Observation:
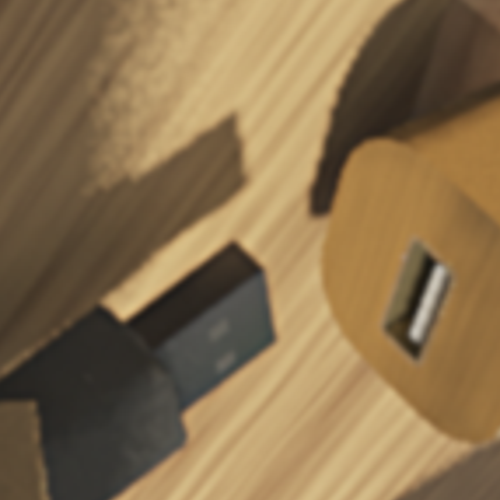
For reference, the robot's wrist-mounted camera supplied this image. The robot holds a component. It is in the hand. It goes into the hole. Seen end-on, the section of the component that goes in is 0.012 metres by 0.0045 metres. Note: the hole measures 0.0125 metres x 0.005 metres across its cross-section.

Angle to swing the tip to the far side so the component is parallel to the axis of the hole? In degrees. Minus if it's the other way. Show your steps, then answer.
If it were straight, the component would be seen about 59° from end-on
It's seen about 74° from end-on
Its tail end leans 74 - 59 = 15° to the far side, so its tip points to the near side
Final answer: 15
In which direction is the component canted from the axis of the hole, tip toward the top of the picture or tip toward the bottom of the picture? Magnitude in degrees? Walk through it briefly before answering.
Tip at x=257, y=290
20 mm back along its center line: x=73, y=429
If it were straight, that would be at x=66, y=387
The difference has a component of 39.7 px toward the bottom of the picture
At about 12.08 px/mm, that's 39.7 / 12.08 = 3.3 mm
Its tail end leans asin(3.3 / 20) = 9° that way, so its tip points toward the top of the picture
Final answer: 9 degrees up
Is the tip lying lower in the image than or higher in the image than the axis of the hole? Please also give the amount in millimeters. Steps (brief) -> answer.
Tip at x=257, y=290, hole at x=416, y=302
Gap along the axis ≈ 14.5 mm
Pushed straight in, it lands at x=382, y=227
Its miss has a component of 82.2 px toward the top of the picture
Scale that way ≈ 11.12 px/mm
Offset = 82.2 / 11.12 = 7.4 mm
Final answer: 7.4 mm higher
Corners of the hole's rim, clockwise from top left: x=414, y=238, x=453, y=274, x=417, y=364, x=382, y=328
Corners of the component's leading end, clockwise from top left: x=233, y=235, x=267, y=268, x=280, y=342, x=247, y=311
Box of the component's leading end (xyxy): [233, 235, 280, 342]
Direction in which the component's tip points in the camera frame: [0.79, -0.59, 0.14]
